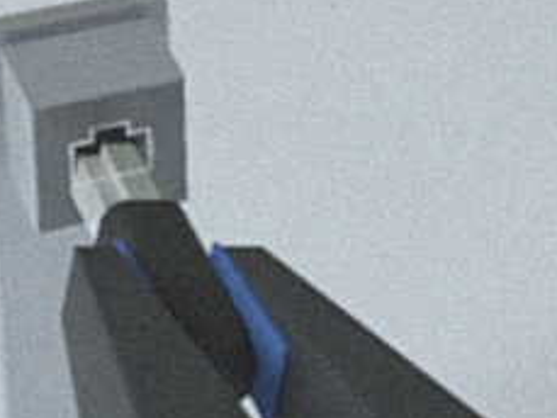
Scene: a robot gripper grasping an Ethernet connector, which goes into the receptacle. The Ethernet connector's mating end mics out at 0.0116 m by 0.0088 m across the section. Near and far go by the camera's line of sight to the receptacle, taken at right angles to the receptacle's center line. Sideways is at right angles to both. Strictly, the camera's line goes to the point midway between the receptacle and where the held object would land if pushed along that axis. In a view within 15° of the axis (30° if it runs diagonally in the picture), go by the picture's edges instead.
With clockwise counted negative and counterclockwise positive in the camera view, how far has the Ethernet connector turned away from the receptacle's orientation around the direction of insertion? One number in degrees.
-15°

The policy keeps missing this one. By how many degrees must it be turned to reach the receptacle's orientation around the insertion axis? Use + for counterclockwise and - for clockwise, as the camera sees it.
15°

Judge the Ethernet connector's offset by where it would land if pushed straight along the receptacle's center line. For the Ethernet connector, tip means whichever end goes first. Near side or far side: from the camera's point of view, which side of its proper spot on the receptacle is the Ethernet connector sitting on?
Near side

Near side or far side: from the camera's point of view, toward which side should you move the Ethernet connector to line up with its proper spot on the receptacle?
Far side

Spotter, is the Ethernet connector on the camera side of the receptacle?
Yes

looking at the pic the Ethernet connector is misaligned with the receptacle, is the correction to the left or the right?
to the right

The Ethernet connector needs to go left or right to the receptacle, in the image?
Right

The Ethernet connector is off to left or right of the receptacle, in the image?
Left
